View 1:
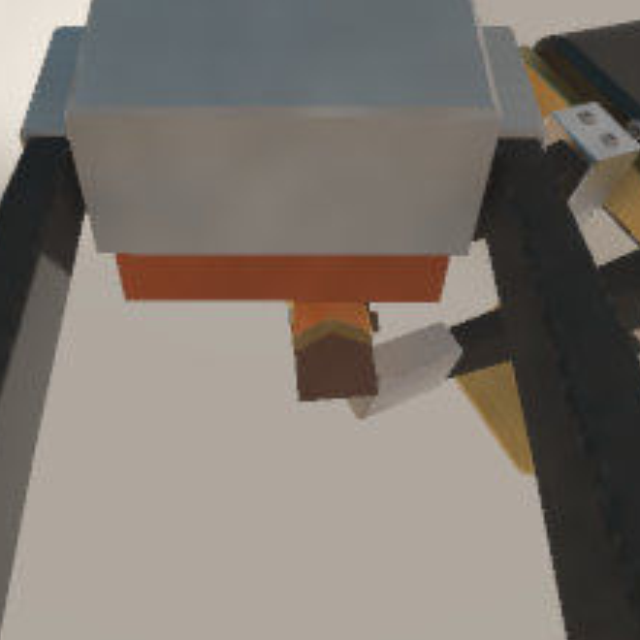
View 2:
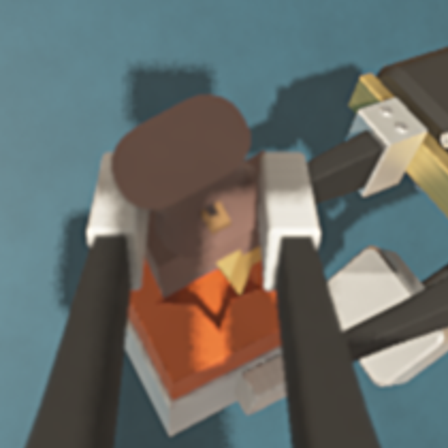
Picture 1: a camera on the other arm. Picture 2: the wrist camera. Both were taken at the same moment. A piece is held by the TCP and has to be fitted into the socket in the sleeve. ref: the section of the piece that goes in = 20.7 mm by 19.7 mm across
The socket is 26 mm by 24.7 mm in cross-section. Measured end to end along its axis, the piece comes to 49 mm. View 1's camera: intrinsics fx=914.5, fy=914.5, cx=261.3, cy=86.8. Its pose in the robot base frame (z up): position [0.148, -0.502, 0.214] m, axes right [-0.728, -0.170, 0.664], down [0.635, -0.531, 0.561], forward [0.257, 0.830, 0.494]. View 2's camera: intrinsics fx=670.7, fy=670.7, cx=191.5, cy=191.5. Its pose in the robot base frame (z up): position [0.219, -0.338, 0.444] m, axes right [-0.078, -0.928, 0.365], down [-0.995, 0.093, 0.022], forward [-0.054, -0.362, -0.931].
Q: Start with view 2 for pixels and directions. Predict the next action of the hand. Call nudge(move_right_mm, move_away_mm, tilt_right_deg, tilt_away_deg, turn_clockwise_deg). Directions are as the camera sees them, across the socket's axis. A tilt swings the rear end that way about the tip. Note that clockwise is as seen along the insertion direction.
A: nudge(-4.5, 5.5, 13, 15, -4)

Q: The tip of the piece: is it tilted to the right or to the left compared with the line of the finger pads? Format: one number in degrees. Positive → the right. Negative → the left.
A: 12.1
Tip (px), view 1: x=325, y=280
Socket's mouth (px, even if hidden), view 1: x=281, y=176
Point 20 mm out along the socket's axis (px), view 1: x=281, y=257
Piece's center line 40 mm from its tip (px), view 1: x=331, y=329
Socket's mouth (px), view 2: x=209, y=278
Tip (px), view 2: x=233, y=247
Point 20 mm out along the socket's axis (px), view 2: x=213, y=237
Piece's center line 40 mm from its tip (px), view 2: x=192, y=173
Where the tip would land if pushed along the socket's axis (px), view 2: x=224, y=300
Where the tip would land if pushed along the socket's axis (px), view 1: x=332, y=179

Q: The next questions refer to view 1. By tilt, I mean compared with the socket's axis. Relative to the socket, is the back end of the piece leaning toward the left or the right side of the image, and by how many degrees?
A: Toward the right side, 3.3 degrees

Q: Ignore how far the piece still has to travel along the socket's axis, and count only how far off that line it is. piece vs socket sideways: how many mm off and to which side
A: 7 mm, right
